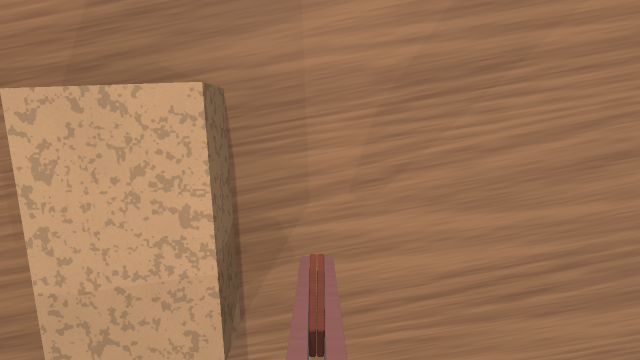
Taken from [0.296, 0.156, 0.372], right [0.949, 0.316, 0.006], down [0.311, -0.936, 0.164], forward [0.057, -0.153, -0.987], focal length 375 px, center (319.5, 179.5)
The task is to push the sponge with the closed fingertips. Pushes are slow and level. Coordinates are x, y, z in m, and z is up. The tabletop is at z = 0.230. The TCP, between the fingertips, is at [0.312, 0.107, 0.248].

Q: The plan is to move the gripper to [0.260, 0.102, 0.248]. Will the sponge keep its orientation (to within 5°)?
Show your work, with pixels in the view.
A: The push goes from [316, 268] to [168, 234].
In the view, it goes mostly left.
The center of mass is at [138, 223]. Projected to the push's height, it's at [131, 227].
The push's line passes through the center of mass.
Pushing left, through the center of mass, slides it with almost no turn.
Answer: Yes

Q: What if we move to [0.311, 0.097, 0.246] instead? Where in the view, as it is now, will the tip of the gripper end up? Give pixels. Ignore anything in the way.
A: [305, 289]
